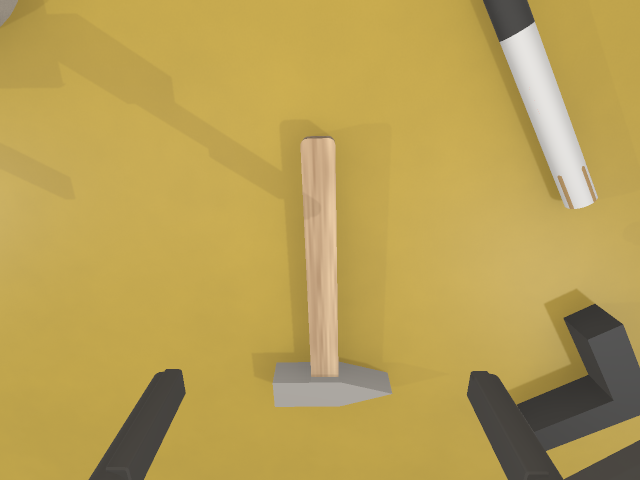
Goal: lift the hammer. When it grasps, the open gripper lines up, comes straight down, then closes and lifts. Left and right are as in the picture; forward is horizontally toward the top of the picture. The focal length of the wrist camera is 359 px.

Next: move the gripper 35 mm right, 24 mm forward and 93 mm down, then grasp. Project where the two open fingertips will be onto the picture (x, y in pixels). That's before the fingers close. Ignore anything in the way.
[293, 238] and [474, 238]

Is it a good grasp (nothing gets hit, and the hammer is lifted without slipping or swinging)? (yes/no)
no
